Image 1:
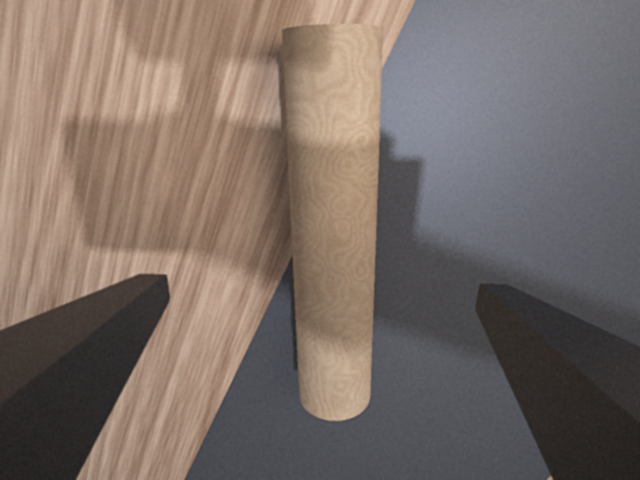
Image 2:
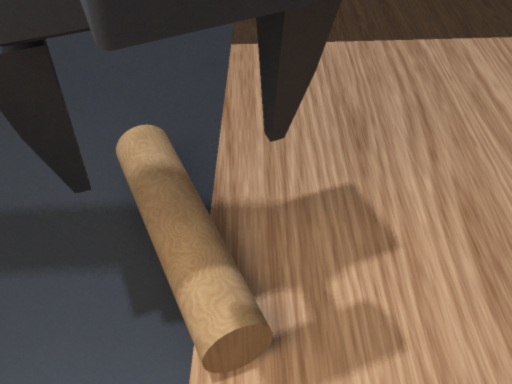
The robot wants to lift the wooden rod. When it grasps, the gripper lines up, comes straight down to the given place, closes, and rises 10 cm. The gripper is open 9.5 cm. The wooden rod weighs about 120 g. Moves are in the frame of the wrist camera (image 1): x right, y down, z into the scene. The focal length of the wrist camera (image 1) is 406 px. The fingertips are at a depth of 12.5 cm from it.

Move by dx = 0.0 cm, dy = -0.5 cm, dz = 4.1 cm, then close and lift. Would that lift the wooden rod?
No
